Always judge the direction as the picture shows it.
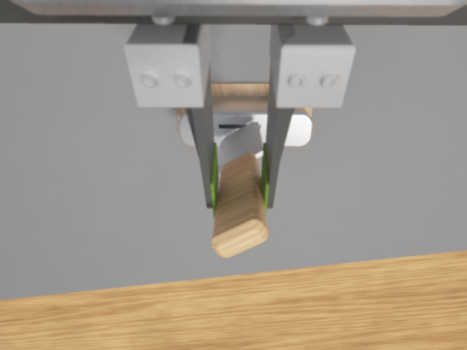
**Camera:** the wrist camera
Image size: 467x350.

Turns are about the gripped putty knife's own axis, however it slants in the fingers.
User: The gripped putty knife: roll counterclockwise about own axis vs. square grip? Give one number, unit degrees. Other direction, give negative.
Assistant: +29.1
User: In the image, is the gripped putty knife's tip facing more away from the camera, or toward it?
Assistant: away
